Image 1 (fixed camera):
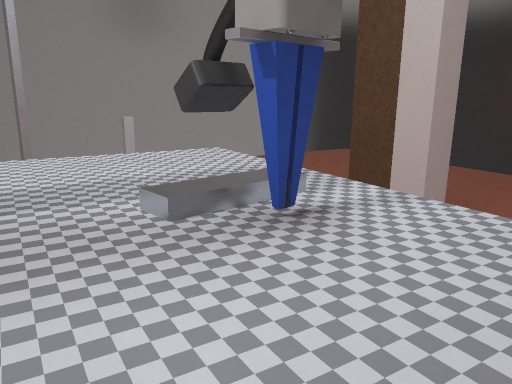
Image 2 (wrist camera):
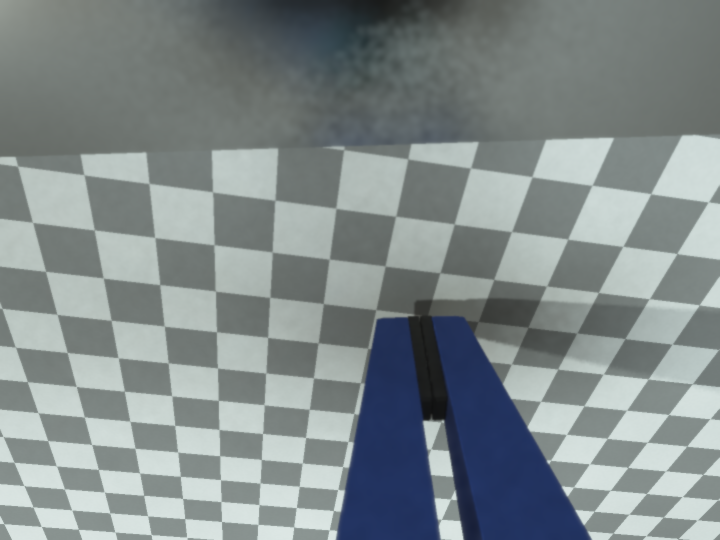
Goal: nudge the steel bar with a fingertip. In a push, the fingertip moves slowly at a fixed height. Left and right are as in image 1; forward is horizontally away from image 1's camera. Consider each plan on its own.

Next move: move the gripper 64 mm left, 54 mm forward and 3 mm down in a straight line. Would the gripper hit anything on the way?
Yes.

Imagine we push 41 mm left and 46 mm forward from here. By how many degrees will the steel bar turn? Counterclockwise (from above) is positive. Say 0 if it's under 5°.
0

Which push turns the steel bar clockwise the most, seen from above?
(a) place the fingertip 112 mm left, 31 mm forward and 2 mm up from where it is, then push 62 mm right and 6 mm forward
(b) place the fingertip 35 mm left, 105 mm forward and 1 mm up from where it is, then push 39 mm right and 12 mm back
(b)

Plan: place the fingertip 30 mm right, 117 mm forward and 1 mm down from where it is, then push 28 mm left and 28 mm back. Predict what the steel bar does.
It slides along with almost no turn.

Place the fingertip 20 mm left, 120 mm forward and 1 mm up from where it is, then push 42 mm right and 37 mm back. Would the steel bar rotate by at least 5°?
Yes

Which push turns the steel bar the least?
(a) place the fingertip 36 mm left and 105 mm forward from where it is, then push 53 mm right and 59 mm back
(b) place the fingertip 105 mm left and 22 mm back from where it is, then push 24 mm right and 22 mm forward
(b)

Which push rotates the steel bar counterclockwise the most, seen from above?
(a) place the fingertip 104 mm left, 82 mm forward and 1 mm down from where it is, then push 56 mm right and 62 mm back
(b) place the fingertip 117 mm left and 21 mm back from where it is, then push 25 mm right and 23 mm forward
(a)

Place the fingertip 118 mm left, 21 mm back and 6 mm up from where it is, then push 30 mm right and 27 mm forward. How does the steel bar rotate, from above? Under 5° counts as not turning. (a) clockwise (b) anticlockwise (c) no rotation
c

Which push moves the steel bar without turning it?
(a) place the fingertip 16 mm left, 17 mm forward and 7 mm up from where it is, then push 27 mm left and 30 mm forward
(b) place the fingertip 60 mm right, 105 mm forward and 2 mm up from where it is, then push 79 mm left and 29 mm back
(a)

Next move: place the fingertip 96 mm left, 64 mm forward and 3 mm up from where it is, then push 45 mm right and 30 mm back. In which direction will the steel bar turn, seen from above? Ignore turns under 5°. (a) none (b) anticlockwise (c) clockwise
b

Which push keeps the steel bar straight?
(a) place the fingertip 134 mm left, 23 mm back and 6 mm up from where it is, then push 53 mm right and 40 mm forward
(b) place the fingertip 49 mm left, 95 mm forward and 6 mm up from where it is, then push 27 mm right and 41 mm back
(a)
